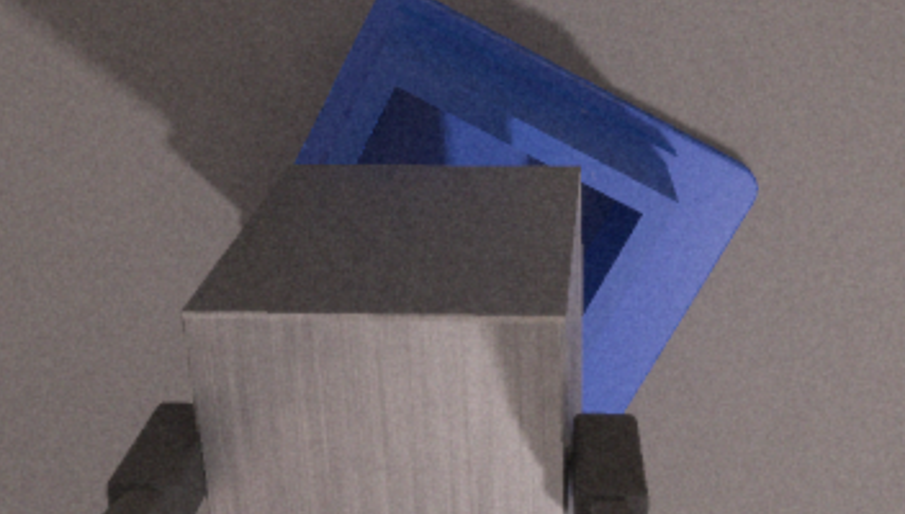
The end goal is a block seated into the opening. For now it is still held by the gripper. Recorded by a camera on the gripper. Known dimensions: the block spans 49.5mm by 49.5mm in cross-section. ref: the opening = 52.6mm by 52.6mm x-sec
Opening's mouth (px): (457, 266)
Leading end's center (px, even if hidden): (442, 295)
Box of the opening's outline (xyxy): [276, 85, 643, 431]
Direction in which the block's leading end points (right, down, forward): [0.06, -0.37, 0.93]
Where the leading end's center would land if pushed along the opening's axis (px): (450, 255)

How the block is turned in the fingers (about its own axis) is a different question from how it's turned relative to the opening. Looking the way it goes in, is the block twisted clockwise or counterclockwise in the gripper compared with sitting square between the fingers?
It's twisted counterclockwise in the gripper.

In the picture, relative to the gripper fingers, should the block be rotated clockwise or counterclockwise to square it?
It should be rotated clockwise.

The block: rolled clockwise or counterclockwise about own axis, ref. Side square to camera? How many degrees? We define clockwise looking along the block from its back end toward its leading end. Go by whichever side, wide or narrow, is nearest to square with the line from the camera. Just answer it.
Counterclockwise, 18°

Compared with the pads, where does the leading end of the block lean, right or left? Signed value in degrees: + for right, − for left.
3

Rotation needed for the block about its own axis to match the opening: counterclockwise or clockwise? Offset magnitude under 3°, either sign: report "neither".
Clockwise

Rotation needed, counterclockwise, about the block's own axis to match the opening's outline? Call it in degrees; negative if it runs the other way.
-29

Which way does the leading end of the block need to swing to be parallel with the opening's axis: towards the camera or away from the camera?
Away

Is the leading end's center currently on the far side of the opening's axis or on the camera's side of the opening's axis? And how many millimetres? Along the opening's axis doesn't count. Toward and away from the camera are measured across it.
Camera's side, 2 mm

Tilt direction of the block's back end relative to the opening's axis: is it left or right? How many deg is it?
Left, 3°
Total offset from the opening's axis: 3 mm
